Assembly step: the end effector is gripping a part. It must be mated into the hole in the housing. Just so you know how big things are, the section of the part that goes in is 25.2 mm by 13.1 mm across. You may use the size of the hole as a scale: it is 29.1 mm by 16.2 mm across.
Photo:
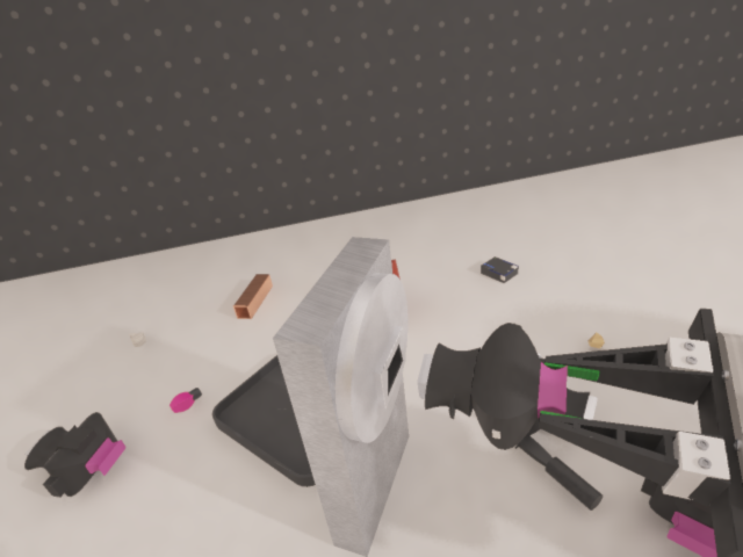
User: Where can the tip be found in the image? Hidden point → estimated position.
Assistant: [422, 373]
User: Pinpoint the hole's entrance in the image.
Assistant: [394, 366]
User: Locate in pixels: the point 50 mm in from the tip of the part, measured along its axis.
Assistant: [512, 386]
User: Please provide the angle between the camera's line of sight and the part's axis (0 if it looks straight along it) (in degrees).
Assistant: 76 degrees
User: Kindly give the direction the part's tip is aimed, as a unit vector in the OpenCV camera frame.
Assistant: [-0.93, -0.06, 0.37]
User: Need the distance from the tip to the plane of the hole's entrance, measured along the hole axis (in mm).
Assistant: 19.4 mm
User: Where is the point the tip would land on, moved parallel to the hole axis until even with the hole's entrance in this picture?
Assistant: [390, 367]
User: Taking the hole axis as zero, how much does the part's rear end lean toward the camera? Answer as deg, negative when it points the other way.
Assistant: 2
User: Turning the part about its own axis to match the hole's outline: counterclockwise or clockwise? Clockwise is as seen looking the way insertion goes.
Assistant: Clockwise
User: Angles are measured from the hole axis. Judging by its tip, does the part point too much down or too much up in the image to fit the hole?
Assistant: down
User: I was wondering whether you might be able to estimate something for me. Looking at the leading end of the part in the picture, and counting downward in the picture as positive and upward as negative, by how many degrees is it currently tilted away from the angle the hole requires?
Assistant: +2°
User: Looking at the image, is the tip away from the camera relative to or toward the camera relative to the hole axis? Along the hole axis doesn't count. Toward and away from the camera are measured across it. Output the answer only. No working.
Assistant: Toward
